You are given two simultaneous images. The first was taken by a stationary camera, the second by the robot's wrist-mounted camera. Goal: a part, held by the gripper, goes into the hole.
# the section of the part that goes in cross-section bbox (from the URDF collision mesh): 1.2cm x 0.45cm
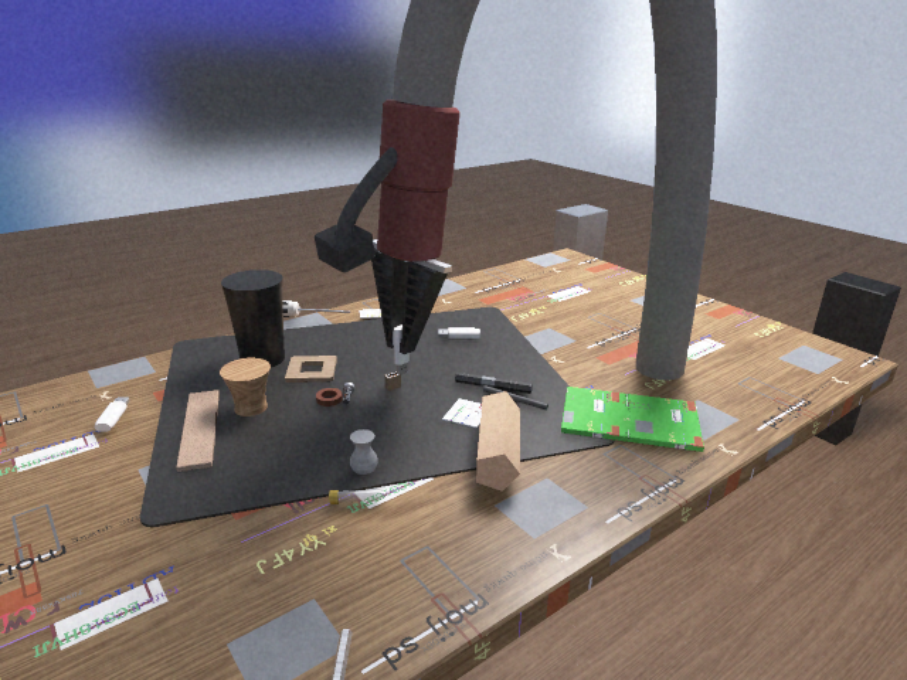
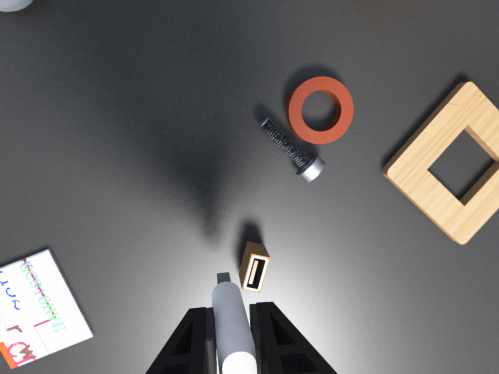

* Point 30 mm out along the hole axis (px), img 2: [268, 312]
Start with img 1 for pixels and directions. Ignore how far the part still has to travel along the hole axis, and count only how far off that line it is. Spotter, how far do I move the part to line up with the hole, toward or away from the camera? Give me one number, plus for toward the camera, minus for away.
-8.3 mm
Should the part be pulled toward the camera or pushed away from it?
pushed
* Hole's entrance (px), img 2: [255, 273]
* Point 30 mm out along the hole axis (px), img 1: [391, 348]
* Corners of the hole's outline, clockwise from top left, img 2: [253, 257], [266, 260], [257, 289], [245, 287]
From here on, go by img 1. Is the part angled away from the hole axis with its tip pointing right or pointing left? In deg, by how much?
0.8° right
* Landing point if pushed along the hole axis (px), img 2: [223, 280]
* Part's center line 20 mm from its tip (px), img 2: [228, 315]
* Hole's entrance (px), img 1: [392, 374]
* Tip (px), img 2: [223, 287]
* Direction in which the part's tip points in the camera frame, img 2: [-0.14, -0.19, 0.97]
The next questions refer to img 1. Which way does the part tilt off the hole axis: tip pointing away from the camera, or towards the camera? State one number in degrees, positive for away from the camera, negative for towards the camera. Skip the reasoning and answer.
-1.7
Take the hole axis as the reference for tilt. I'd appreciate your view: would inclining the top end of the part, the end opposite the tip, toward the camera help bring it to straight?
Yes
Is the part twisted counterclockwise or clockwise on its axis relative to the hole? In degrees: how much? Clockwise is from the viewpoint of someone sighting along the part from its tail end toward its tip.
17.7° counterclockwise
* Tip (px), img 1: [402, 372]
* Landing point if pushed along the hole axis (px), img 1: [402, 378]
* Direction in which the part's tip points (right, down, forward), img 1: [0.01, 0.91, 0.41]
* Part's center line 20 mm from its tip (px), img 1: [401, 354]
